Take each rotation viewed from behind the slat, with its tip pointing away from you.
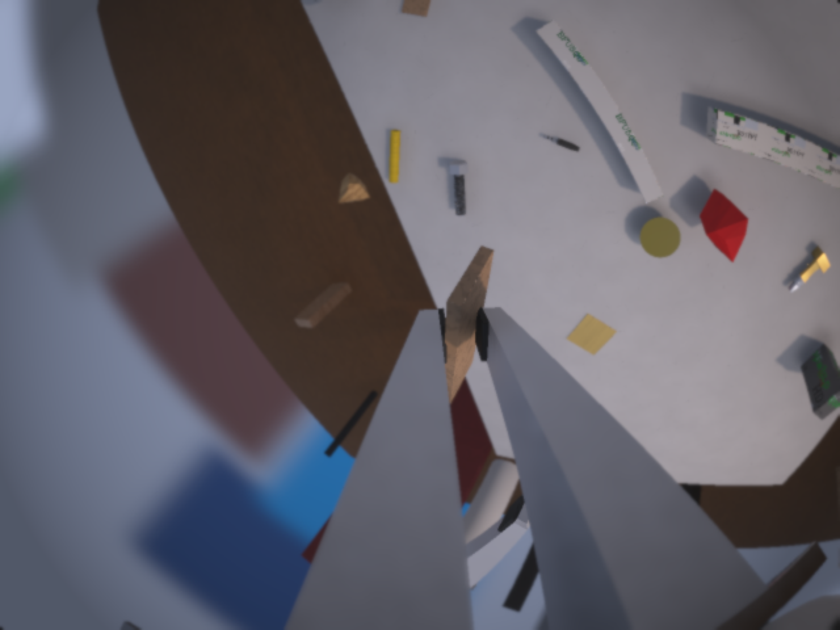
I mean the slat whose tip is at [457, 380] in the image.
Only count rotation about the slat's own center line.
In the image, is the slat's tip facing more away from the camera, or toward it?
Away
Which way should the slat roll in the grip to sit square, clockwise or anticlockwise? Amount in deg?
30° anticlockwise
